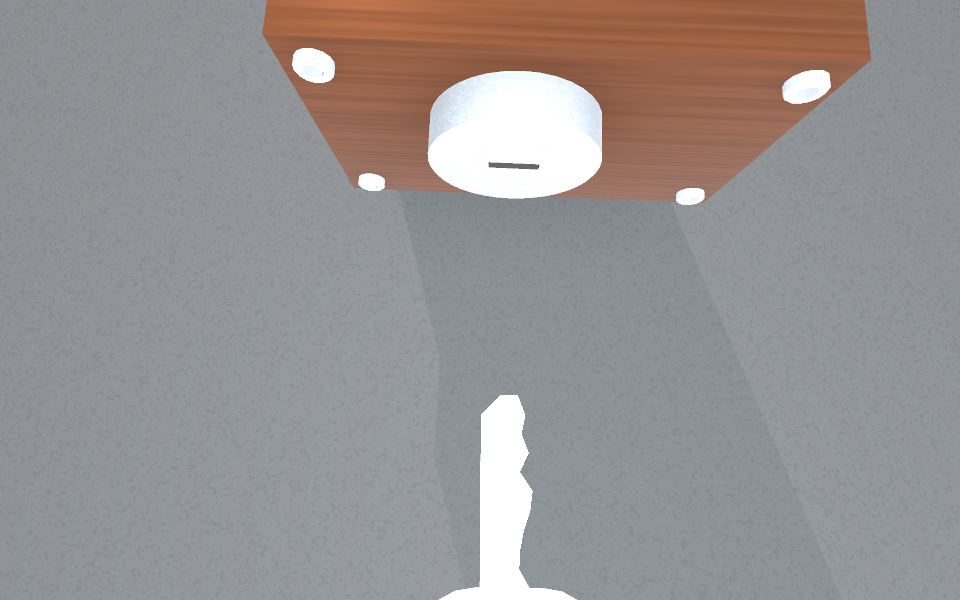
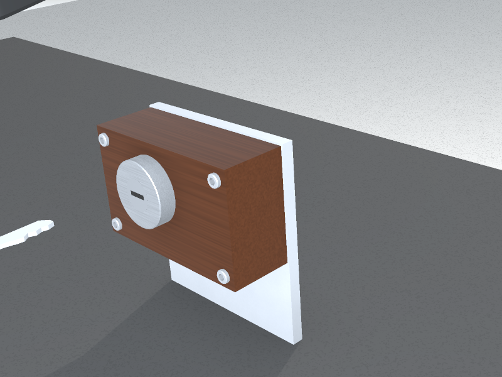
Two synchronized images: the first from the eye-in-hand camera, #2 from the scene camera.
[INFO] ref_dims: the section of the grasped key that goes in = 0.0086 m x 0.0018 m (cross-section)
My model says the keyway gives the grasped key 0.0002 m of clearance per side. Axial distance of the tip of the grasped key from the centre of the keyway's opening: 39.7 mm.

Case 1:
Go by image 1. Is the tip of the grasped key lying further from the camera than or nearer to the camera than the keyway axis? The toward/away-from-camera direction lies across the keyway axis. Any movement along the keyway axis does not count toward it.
nearer
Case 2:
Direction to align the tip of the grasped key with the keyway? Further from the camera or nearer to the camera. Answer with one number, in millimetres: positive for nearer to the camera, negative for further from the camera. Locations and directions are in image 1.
-3.2
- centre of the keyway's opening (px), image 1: (513, 165)
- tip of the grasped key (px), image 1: (508, 395)
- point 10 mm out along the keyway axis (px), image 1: (511, 219)
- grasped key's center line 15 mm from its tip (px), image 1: (509, 497)
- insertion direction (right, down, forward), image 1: [0.05, -0.98, 0.19]
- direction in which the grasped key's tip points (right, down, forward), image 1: [0.01, -0.98, 0.19]
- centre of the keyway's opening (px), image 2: (137, 195)
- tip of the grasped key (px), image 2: (51, 222)
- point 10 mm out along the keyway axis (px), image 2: (117, 203)
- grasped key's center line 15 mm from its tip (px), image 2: (16, 237)
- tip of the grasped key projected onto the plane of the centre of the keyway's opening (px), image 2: (136, 188)
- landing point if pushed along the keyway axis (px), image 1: (516, 157)
